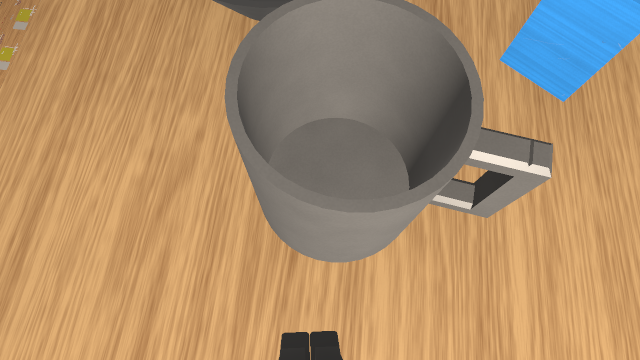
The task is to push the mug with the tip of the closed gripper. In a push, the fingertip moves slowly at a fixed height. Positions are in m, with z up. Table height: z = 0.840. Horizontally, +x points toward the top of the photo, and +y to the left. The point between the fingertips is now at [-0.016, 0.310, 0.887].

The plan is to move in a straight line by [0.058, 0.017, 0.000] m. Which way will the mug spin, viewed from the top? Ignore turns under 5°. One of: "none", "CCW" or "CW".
CW

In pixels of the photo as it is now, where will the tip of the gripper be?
[265, 168]

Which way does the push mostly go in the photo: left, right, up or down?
up
